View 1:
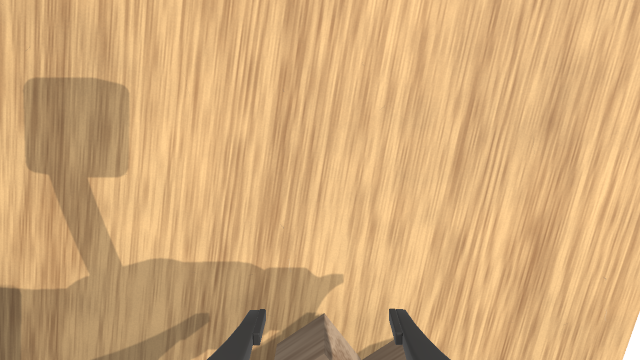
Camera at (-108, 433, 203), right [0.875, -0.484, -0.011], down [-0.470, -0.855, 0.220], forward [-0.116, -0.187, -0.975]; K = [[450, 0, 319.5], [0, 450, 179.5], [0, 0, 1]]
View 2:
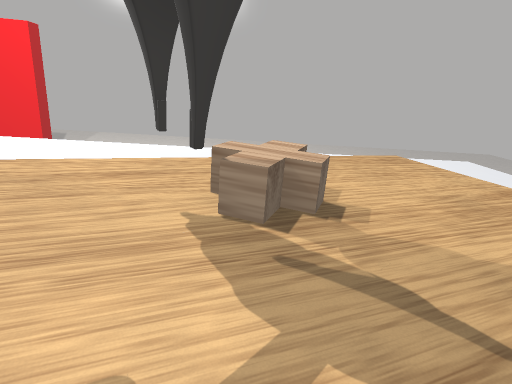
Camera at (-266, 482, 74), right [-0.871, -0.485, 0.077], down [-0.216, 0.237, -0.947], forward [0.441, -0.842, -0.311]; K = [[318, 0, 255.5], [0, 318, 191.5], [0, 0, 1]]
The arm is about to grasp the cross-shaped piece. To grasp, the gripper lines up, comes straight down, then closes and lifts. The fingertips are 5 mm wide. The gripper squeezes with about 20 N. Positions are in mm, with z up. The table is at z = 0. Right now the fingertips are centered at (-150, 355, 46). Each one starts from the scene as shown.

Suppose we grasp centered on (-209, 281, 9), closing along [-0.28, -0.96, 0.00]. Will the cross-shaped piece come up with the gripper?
No

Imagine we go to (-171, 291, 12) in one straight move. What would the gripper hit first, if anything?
The cross-shaped piece

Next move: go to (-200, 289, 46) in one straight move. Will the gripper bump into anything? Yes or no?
No

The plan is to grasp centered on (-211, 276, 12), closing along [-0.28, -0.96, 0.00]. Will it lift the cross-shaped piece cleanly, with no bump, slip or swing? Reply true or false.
false

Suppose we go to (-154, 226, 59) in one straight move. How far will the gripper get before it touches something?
All the way

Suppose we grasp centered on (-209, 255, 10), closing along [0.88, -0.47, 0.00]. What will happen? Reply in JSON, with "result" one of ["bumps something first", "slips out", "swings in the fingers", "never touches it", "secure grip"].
{"result": "bumps something first"}

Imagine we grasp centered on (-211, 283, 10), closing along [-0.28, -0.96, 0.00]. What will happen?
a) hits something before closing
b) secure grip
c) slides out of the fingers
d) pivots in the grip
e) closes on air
c

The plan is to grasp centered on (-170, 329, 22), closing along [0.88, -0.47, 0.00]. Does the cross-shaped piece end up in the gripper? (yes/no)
no

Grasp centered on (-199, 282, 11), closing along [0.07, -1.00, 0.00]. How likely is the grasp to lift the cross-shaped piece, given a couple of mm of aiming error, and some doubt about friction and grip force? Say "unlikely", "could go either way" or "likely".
likely

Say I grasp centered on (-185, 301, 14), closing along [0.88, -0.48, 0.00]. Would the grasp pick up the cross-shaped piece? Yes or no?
No
